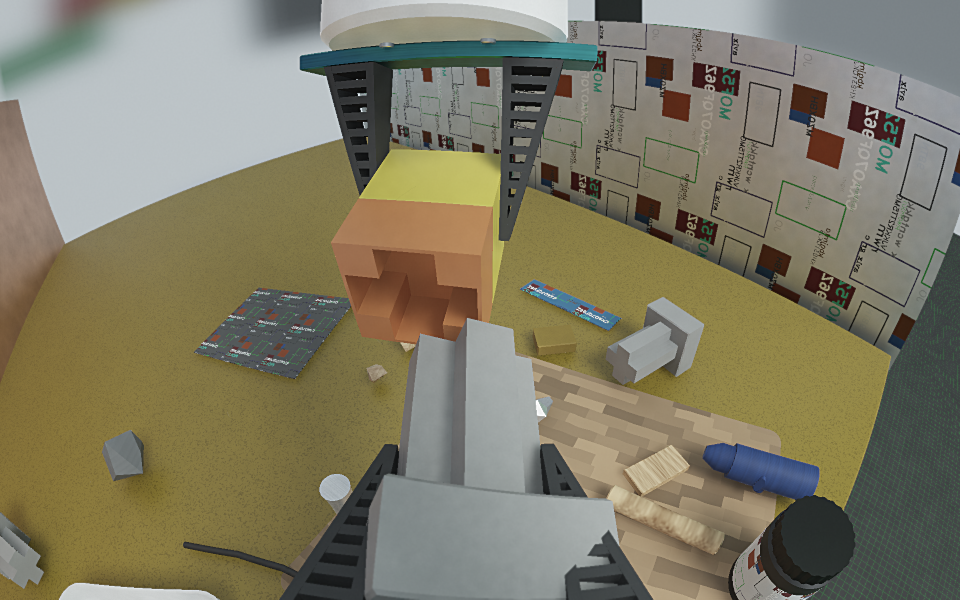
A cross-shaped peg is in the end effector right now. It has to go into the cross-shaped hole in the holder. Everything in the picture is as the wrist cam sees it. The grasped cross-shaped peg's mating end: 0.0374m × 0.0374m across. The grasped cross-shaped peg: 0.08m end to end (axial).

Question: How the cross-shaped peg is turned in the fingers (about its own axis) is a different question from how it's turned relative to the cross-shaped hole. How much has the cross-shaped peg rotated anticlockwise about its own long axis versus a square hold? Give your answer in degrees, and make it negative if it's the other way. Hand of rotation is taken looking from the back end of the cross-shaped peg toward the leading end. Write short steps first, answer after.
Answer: Across its leading end, its midline runs from (414, 348) to (522, 371)
Square in the fingers, that would run from (413, 360) to (527, 359)
So it's rolled about 20° clockwise
So: -20
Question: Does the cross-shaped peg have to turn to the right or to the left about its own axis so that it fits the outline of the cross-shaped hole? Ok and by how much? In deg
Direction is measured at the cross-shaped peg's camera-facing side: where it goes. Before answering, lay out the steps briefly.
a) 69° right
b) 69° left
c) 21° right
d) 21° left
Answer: Across its leading end, its midline runs from (414, 348) to (522, 371)
Matched to the cross-shaped hole, that would run from (413, 361) to (527, 359)
So it's rolled about 21° to the right
So: d
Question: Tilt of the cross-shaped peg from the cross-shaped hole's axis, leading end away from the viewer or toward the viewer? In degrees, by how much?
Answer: away, 6°
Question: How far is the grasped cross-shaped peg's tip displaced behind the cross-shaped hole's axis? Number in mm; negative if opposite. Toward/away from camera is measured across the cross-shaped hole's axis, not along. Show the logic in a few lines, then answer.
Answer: Leading end at (470, 360), cross-shaped hole at (411, 302)
Gap along the axis ≈ 3.6 mm
Pushed straight in, it lands at (471, 351)
Its miss has a component of 31.3 px away from the viewer
Scale that way ≈ 1.91 px/mm
Offset = 31.3 / 1.91 = 16.4 mm
So: 16.4
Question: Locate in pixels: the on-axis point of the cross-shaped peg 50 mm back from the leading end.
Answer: (468, 506)
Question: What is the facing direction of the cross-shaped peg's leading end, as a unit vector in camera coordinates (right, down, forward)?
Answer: [0.00, -0.68, 0.73]
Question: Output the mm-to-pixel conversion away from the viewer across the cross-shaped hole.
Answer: 2.1
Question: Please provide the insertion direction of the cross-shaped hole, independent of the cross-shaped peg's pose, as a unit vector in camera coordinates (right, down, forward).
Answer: [0.17, -0.72, 0.67]
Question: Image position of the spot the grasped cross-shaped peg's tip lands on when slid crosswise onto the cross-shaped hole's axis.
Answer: (408, 311)
